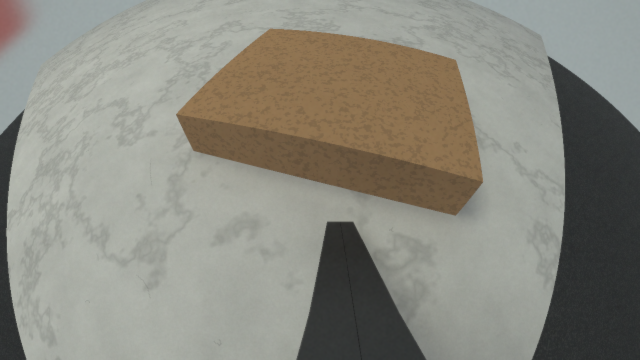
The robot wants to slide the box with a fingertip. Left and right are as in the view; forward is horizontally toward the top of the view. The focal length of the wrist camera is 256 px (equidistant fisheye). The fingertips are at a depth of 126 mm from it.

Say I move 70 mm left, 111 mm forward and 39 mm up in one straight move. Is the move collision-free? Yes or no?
No

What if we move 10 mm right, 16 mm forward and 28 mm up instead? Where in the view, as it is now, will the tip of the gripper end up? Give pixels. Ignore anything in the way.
(365, 167)

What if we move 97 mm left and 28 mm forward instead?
(179, 181)

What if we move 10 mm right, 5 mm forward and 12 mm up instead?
(360, 207)
